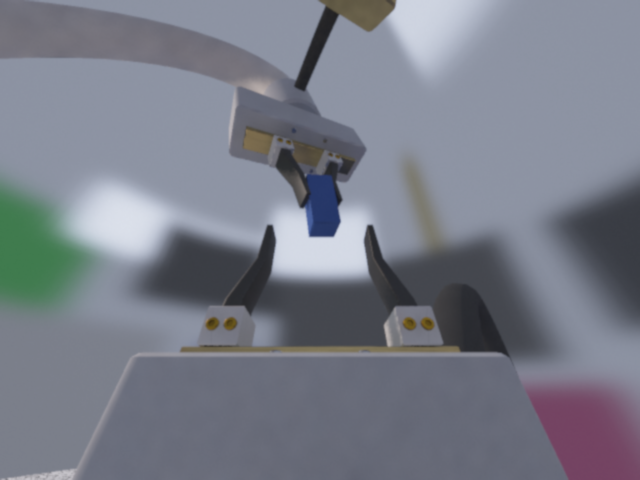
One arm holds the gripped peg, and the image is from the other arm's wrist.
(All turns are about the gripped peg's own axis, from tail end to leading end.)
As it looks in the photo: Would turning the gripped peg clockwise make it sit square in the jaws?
yes

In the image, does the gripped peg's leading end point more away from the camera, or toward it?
toward
